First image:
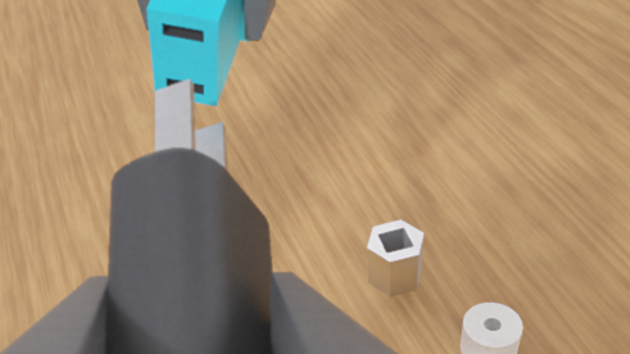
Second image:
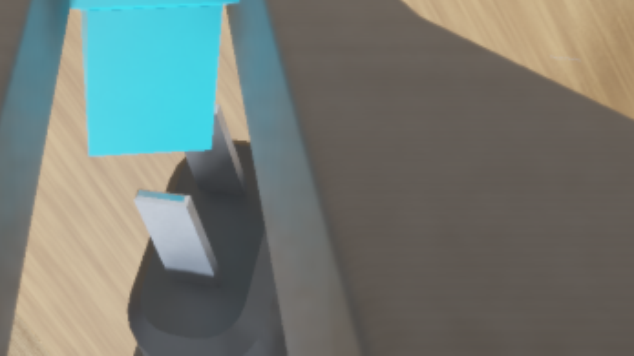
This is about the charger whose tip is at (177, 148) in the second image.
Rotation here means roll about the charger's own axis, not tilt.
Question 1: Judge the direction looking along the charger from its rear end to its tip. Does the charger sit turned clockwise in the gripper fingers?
No

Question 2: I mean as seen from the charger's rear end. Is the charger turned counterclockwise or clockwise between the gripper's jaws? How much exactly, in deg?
26.2 degrees counterclockwise

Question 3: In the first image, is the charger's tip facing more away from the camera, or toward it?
Away
